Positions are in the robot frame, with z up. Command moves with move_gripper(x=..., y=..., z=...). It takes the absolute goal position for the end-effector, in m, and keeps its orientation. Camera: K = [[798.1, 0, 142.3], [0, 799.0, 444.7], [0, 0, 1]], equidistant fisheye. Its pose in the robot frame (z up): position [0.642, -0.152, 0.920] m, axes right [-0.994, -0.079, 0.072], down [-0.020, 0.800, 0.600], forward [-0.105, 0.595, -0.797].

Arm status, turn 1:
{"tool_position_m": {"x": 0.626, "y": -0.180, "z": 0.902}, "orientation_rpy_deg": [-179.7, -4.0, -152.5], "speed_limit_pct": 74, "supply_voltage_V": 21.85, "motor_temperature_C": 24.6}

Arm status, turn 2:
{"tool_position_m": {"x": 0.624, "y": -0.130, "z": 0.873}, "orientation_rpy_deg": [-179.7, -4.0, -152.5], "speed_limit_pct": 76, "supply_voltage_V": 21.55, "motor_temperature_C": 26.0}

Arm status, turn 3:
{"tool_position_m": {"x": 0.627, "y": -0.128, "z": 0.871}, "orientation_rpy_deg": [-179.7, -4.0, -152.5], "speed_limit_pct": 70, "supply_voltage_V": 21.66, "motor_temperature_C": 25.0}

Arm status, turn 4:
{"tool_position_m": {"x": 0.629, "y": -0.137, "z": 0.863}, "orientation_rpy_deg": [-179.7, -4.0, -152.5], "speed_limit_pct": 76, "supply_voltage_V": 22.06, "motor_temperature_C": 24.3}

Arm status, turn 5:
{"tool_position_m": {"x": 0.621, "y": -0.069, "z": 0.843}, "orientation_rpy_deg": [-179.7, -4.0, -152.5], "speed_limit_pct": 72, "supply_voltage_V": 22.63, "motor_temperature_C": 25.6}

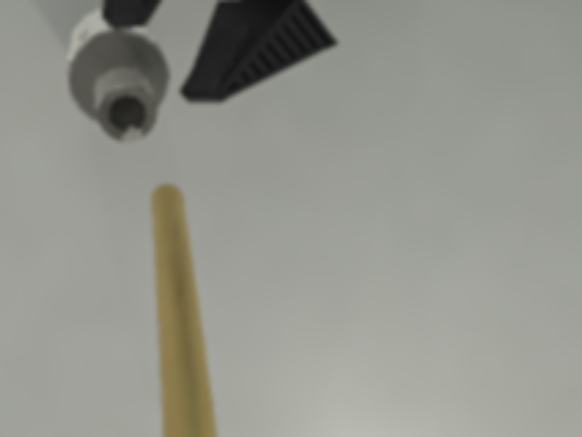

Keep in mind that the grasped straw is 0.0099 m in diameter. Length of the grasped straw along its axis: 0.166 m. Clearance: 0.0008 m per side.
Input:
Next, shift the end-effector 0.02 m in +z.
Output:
move_gripper(x=0.621, y=-0.069, z=0.863)
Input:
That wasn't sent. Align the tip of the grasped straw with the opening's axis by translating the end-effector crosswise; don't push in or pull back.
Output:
move_gripper(x=0.635, y=-0.095, z=0.843)
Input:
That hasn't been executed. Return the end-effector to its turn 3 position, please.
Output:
move_gripper(x=0.627, y=-0.128, z=0.871)
